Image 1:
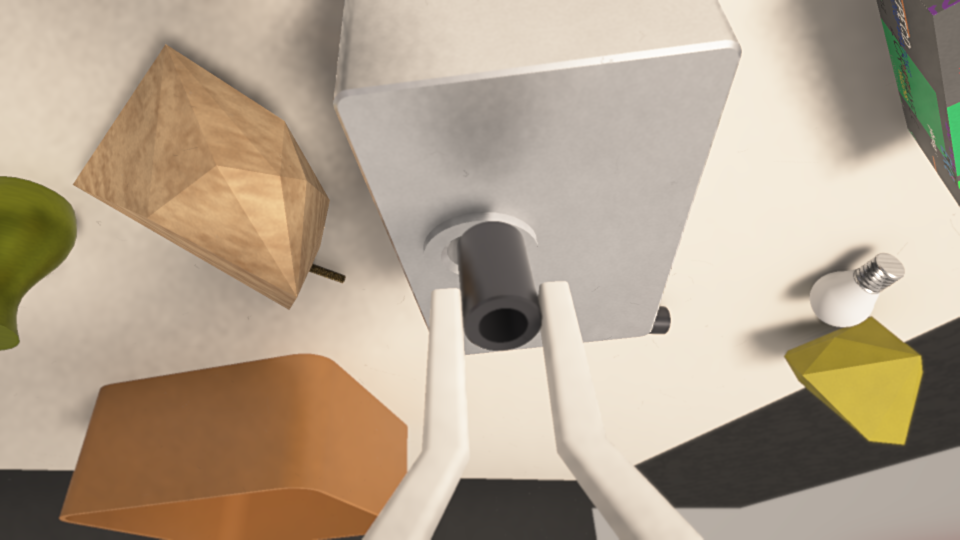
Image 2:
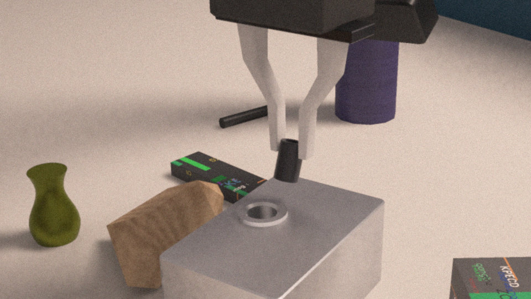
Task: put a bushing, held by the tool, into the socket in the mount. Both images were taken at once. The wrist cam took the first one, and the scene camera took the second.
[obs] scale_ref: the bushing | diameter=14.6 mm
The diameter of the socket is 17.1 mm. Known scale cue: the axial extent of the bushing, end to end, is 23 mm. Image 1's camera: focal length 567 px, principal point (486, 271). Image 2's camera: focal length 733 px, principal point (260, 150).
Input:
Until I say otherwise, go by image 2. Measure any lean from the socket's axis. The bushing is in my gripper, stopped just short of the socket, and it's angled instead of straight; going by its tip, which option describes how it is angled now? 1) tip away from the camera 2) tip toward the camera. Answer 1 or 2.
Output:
2
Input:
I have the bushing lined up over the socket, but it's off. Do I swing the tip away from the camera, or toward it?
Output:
Away from the camera.
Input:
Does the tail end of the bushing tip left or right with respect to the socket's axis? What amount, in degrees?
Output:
12 degrees right
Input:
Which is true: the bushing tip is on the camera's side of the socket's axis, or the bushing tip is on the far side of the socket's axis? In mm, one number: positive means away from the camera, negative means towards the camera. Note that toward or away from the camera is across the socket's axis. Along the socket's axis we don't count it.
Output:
+14.8
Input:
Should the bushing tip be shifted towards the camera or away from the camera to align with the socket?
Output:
Towards
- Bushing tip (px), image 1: (491, 249)
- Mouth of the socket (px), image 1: (481, 255)
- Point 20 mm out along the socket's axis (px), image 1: (486, 326)
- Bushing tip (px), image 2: (285, 179)
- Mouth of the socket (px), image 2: (261, 210)
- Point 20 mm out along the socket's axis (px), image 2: (261, 178)
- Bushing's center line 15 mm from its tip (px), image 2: (290, 154)
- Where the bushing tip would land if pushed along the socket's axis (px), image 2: (285, 197)
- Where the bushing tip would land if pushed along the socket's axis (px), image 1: (487, 204)
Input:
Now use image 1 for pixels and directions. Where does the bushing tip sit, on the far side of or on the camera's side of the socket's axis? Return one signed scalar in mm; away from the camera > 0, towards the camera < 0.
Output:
-20.1
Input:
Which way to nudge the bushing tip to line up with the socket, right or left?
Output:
Left
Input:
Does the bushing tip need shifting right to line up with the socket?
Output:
No
